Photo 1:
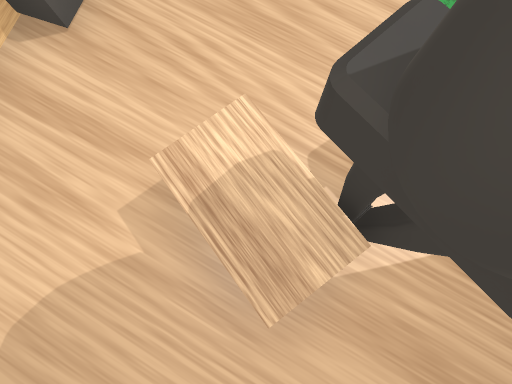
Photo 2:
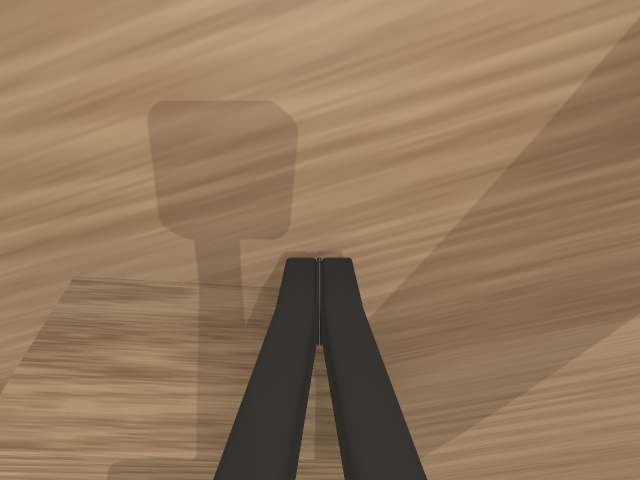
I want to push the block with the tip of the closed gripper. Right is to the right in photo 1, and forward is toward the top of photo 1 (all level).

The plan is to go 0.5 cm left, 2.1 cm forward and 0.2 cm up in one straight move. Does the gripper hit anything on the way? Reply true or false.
false
